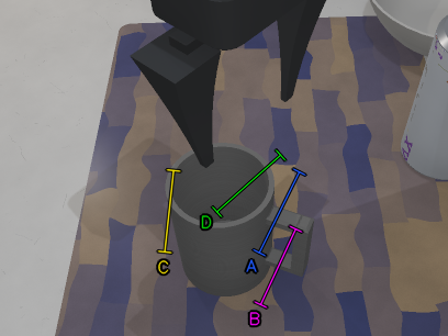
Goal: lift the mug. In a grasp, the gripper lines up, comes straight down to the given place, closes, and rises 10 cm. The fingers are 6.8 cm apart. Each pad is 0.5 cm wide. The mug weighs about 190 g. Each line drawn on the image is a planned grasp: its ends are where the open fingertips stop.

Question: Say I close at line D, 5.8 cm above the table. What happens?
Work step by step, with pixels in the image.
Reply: Open fingertips: [216, 211] and [280, 155]
Way in: clear.
The fingers overlap it by 3.1 cm from their tips.
Width at the pads: 0.3 cm
Once gripped, the pads press on it head-on.
Weight: about 190 g
Center of mass: [232, 230], 3.2 cm horizontally from the middle of where it's gripped
The pads can hold that.
Answer: It's held firmly, and lifts cleanly.
